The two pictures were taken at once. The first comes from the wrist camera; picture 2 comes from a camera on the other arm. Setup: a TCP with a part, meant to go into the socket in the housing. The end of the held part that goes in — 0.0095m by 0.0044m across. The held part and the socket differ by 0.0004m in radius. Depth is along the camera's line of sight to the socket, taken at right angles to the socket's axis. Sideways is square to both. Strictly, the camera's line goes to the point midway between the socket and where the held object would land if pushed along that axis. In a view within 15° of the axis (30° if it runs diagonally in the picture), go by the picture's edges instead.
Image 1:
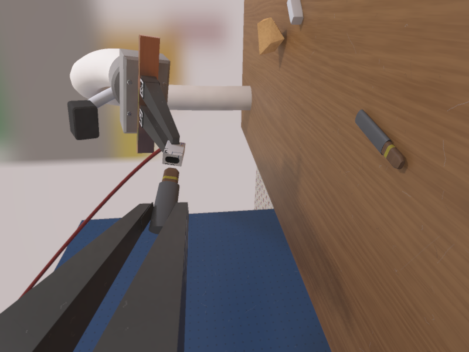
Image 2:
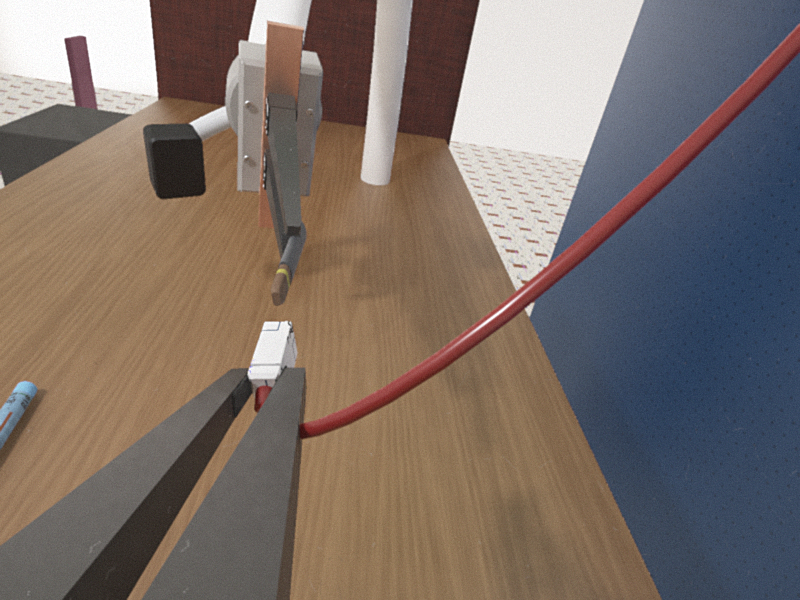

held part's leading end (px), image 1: [172, 169]
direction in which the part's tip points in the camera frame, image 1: [-0.09, -0.52, 0.85]
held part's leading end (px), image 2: [276, 299]
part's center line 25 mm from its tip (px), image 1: [168, 191]

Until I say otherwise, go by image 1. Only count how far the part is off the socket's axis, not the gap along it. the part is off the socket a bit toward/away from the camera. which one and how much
toward, 7 mm

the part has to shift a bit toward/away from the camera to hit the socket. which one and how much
away, 7 mm
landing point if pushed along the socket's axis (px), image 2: [261, 345]
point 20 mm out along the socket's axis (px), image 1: [168, 173]
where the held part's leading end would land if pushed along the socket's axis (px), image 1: [177, 152]
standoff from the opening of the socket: 26 mm

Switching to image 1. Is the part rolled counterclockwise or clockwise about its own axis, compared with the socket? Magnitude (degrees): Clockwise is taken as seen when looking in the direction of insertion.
clockwise, 1°
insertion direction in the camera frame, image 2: [0.01, 0.59, -0.80]

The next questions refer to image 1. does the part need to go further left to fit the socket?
yes

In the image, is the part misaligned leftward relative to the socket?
No

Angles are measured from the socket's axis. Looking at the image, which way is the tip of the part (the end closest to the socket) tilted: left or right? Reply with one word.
left

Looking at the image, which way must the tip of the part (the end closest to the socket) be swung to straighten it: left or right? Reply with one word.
right
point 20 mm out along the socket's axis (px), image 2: [291, 302]
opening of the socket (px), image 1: [172, 160]

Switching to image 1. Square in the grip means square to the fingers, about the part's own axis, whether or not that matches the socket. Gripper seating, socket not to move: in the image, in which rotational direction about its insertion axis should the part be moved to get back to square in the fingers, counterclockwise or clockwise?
Counterclockwise
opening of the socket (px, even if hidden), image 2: [281, 338]
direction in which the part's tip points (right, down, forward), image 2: [0.01, 0.55, -0.83]
